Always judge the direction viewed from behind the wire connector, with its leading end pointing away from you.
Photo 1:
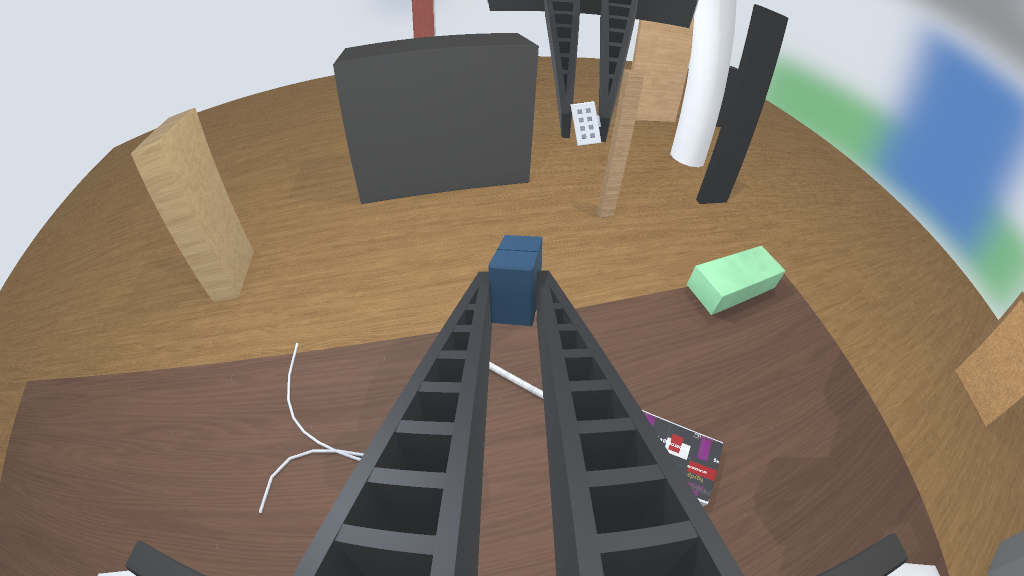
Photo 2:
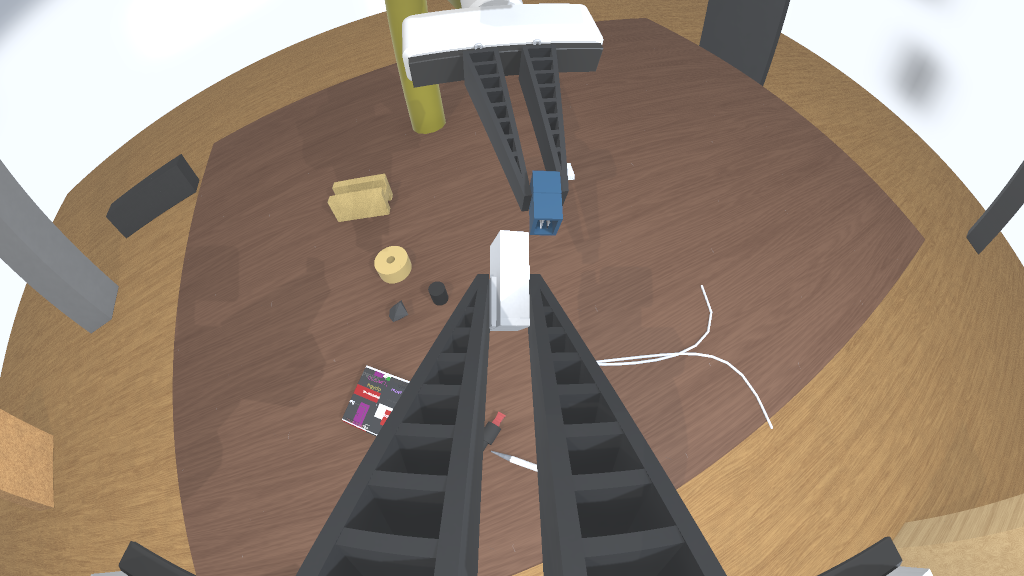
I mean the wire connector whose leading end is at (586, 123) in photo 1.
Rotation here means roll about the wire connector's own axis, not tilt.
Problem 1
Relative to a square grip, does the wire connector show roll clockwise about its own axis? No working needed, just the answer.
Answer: Yes
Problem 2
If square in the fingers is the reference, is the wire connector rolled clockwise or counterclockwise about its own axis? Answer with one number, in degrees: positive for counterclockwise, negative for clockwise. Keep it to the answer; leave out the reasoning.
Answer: -13.8
